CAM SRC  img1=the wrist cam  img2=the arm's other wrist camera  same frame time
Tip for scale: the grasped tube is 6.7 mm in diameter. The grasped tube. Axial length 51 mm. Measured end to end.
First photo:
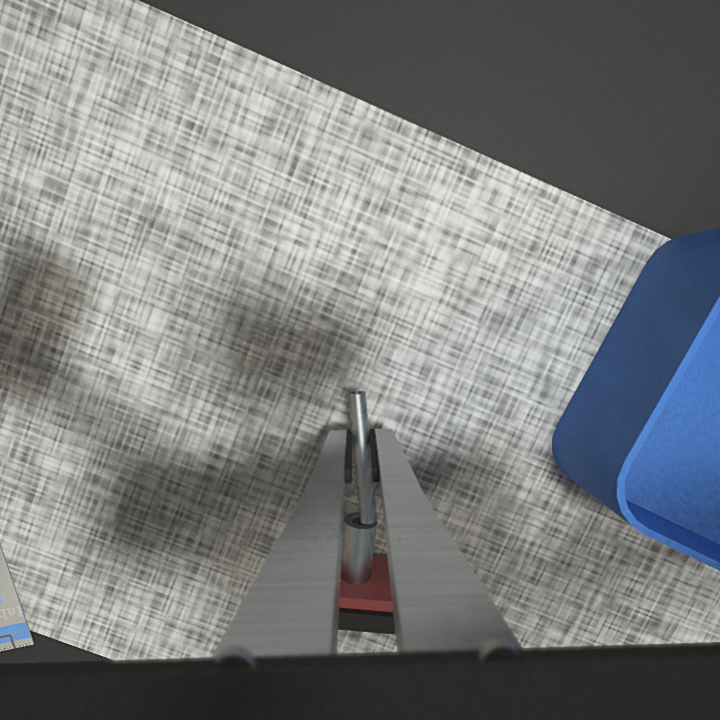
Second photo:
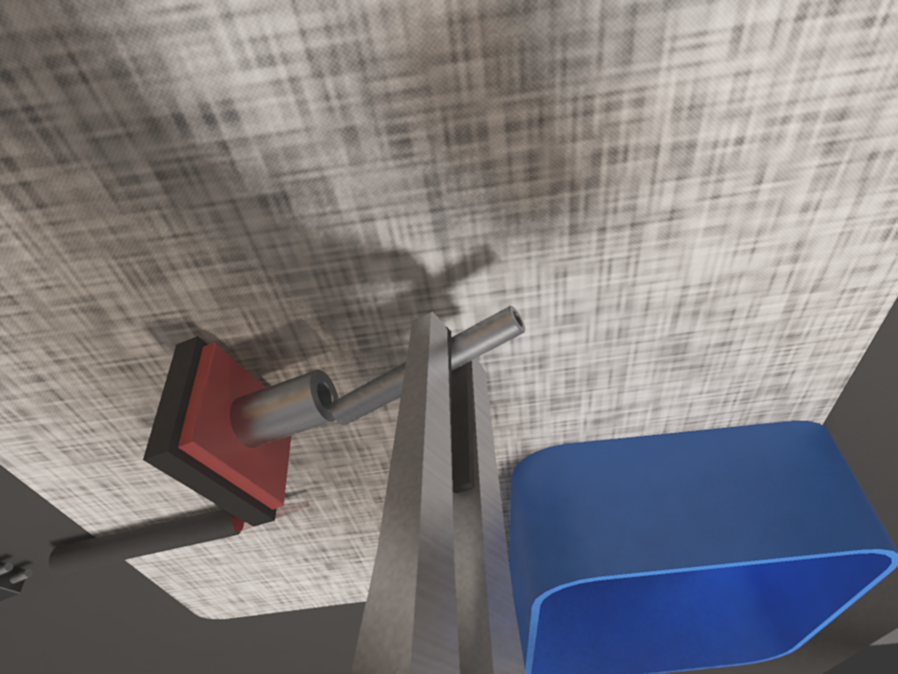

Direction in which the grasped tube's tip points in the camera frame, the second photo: [-0.82, 0.44, 0.37]
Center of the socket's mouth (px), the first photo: [360, 520]
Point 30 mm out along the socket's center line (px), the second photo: [435, 357]

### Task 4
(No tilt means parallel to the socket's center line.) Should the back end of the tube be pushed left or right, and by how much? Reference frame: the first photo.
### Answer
Right, 11.1°

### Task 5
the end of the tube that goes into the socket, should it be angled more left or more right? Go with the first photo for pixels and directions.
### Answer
left
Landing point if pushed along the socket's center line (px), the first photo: [367, 526]

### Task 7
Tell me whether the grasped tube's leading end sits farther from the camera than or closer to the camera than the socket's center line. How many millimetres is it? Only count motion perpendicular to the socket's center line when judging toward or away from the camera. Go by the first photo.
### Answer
4 mm closer

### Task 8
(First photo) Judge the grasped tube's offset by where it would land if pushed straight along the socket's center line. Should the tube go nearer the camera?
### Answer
No
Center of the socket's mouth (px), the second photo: [325, 395]
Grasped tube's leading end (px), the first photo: [368, 519]
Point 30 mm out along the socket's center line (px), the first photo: [368, 448]

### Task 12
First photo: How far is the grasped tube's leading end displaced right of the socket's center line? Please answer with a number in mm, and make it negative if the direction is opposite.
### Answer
3

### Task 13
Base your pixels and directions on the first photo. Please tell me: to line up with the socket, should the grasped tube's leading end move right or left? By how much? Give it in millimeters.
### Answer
3 mm left
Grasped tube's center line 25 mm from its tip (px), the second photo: [422, 369]
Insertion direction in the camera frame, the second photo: [-0.91, 0.32, 0.25]
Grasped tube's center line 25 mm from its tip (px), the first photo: [362, 457]
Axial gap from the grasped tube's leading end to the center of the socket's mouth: 3 mm
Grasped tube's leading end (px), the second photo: [340, 412]
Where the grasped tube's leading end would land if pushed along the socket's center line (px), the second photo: [330, 416]

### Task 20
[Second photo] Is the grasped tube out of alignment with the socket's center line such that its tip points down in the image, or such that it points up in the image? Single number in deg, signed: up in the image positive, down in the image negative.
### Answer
-8.1

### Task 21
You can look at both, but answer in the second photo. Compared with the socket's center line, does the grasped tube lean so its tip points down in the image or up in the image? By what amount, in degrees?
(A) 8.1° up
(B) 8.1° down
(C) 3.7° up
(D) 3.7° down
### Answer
B
